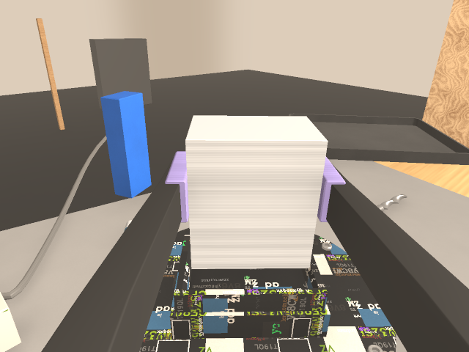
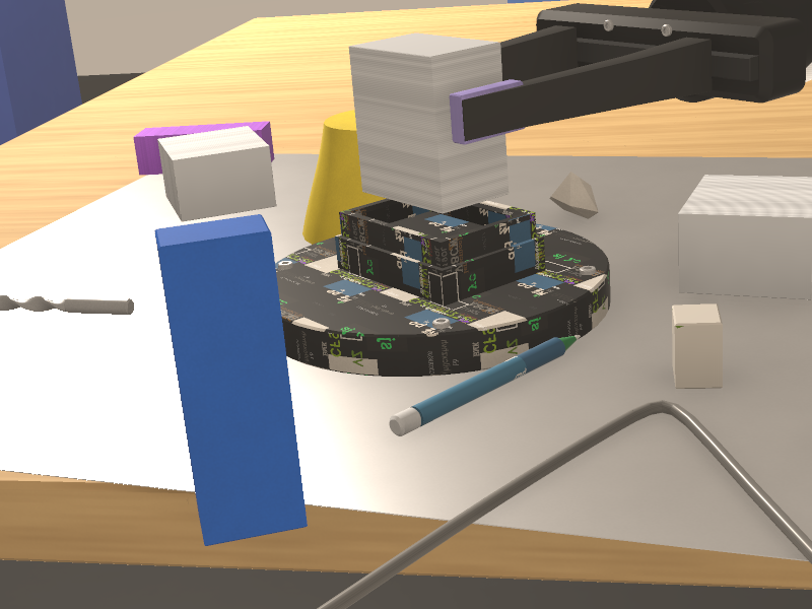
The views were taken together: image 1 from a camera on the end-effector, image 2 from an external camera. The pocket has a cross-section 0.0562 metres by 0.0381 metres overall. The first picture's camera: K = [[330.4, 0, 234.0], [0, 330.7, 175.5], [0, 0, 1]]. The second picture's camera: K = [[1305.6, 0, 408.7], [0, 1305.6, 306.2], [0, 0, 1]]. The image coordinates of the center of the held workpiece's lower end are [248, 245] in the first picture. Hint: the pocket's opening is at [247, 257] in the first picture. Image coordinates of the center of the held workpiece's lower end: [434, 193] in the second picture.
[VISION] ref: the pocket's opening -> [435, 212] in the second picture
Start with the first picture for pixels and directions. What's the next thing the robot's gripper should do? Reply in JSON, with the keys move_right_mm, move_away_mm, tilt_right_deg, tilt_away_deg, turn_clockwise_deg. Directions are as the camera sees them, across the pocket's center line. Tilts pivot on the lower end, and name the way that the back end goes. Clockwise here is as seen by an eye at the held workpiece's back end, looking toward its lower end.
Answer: {"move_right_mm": 0.0, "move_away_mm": 0.4, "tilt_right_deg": 0, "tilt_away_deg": 0, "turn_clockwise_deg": 0}

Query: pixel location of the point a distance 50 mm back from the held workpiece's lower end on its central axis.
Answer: [252, 147]

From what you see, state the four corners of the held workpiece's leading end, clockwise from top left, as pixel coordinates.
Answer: [197, 226], [294, 225], [309, 268], [191, 269]

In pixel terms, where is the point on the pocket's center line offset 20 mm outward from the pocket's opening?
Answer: [249, 223]

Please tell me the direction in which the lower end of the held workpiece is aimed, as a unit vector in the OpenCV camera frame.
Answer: [-0.02, 0.91, 0.42]

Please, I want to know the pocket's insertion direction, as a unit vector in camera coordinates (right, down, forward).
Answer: [-0.02, 0.91, 0.42]

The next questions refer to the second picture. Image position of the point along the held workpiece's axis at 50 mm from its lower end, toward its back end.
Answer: [424, 67]

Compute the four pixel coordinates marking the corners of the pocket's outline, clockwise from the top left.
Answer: [355, 211], [428, 190], [517, 213], [442, 236]

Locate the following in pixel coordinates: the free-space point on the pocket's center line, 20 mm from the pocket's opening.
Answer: [431, 163]

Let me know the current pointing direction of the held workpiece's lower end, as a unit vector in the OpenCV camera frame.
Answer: [0.08, 0.94, 0.34]

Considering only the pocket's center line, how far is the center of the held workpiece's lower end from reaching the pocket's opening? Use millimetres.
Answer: 8 mm

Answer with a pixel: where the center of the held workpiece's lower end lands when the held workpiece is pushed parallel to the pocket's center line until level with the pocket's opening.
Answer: [435, 212]

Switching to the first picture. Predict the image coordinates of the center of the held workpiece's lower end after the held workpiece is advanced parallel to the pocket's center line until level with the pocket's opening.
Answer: [247, 258]
